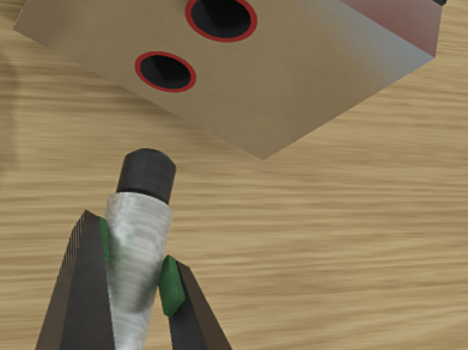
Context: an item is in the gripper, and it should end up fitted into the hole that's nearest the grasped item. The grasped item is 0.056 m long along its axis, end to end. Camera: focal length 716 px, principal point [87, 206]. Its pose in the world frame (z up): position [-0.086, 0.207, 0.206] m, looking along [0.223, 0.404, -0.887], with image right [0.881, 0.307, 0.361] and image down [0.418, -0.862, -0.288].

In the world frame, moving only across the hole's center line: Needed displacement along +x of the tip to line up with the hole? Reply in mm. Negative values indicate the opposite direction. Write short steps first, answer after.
Move right ≈ -3.6 mm, along [0.95, 0.00, 0.30]
Move to the far side ≈ 0.6 mm, along [0.30, 0.00, -0.95]
x: -3.6 × 0.95 + 0.6 × 0.3 = -3.2 mm
So: -3.2
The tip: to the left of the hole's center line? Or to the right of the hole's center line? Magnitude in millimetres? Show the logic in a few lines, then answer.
Tip at [151, 157], hole at [165, 72]
Gap along the axis ≈ 26.3 mm
Pushed straight in, it lands at [178, 75]
Its miss has a component of 13.5 px right
Scale that way ≈ 3.76 px/mm
Offset = 13.5 / 3.76 = 3.6 mm
So: 3.6 mm right
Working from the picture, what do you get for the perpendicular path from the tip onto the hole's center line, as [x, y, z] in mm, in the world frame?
[-3.2, 0.0, -1.7]
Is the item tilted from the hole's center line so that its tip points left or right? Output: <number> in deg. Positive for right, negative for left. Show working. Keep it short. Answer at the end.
Tip at [151, 157]
30 mm back along its center line: [125, 268]
If it were straight, that would be at [117, 264]
The difference has a component of 9.4 px right
At about 4.27 px/mm, that's 9.4 / 4.27 = 2.2 mm
Its tail end leans asin(2.2 / 30) = 4° that way, so its tip points left
So: -4
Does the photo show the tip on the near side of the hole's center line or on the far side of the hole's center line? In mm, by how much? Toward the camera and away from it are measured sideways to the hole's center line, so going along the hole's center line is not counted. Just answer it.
0.6 mm to the near side
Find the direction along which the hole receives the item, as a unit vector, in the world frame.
[0.00, 1.00, 0.00]
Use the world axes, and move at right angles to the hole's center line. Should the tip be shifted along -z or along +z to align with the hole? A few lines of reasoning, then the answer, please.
Move right ≈ -3.6 mm, along [0.95, 0.00, 0.30]
Move to the far side ≈ 0.6 mm, along [0.30, 0.00, -0.95]
z: -3.6 × 0.3 + 0.6 × -0.95 = -1.6 mm
So: -z
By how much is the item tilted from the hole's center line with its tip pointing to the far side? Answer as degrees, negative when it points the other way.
-3
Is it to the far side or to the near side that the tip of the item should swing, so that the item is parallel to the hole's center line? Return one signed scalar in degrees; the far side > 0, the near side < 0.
3
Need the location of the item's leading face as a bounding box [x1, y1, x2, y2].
[133, 148, 170, 166]
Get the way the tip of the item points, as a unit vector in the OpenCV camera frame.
[0.24, -0.90, 0.37]
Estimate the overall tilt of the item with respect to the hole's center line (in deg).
5
